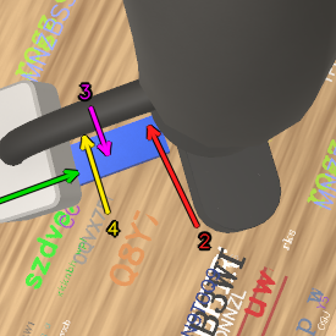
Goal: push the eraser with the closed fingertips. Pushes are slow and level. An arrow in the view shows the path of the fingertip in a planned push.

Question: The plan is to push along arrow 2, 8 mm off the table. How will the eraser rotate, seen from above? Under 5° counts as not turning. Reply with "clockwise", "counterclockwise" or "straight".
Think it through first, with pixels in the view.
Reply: The push goes from (196, 225) to (149, 127).
In the view, it goes mostly up.
The center of mass is at (115, 151).
The push's line passes right of the center of mass.
Pushing up, right of the center of mass, turns it counterclockwise.
Answer: counterclockwise
